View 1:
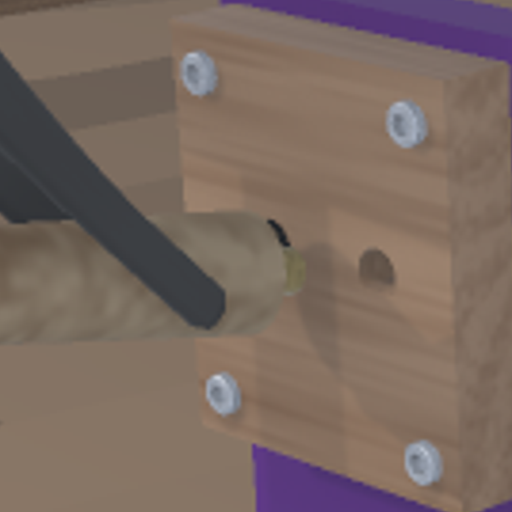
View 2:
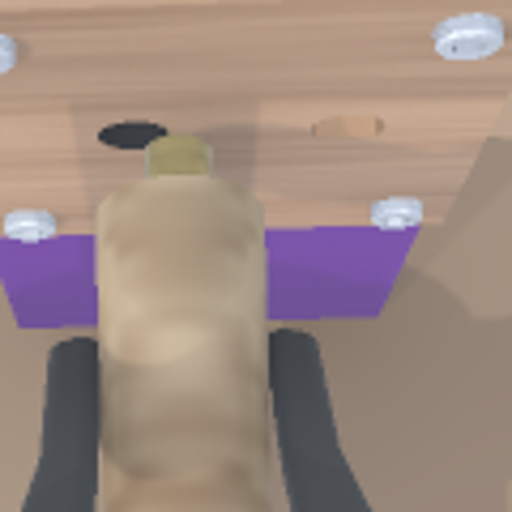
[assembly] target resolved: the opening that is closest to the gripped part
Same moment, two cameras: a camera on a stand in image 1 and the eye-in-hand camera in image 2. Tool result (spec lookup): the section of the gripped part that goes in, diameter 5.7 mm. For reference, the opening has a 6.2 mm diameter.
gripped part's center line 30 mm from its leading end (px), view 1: (79, 281)
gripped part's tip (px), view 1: (290, 270)
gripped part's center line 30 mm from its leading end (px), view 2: (187, 476)

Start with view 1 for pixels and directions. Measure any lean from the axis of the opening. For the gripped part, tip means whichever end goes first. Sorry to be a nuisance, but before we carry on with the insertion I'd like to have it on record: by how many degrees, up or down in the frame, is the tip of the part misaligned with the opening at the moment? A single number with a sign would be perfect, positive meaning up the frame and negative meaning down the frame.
-10.7°

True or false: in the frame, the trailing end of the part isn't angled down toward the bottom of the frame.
True

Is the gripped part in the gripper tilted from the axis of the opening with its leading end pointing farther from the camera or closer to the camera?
farther
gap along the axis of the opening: 0.7 mm
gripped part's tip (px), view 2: (178, 151)
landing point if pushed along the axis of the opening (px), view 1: (295, 269)
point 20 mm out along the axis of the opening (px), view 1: (136, 285)
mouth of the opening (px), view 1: (273, 245)
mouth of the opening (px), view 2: (133, 135)
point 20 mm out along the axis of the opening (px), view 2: (140, 364)

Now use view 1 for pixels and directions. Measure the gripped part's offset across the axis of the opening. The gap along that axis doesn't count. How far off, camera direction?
2.7 mm too close to the camera.

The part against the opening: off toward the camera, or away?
toward the camera

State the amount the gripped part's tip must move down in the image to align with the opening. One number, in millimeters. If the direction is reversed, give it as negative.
-3.4

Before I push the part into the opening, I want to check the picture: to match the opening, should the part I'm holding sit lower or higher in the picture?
higher
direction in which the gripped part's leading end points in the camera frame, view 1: [0.74, -0.13, 0.67]
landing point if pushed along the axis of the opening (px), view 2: (177, 143)

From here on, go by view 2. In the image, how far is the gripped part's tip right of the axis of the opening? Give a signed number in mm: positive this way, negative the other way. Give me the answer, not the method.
3.7

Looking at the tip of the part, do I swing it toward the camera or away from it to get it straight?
Toward

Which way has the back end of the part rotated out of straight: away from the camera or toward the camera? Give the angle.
Toward the camera, 11.3°
